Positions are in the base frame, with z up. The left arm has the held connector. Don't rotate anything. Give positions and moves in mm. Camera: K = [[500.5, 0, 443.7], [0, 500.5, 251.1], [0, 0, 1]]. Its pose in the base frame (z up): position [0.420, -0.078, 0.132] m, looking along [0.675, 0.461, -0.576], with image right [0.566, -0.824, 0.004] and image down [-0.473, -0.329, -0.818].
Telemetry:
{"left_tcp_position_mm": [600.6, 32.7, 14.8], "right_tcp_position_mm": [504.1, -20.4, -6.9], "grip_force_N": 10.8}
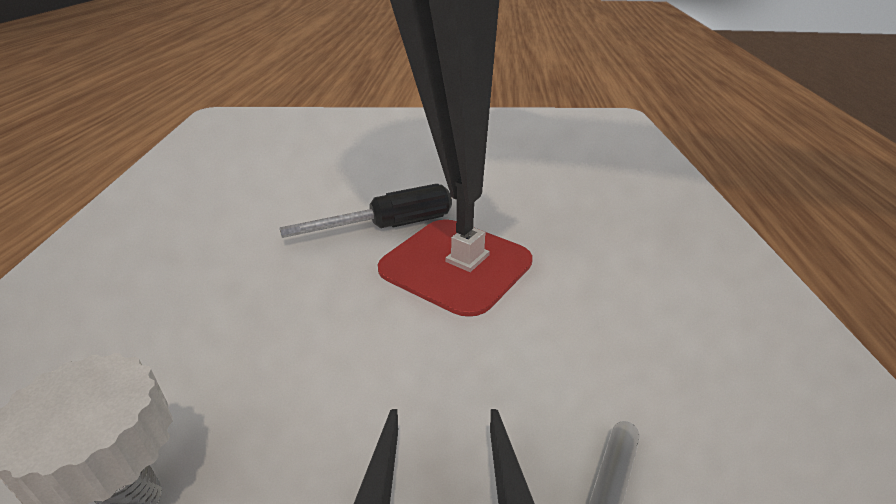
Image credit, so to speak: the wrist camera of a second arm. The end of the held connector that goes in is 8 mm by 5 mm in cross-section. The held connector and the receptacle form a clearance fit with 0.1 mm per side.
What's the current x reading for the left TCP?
600.6
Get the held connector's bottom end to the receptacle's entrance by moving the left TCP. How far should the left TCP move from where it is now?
[-0.4, -2.6, -0.6]
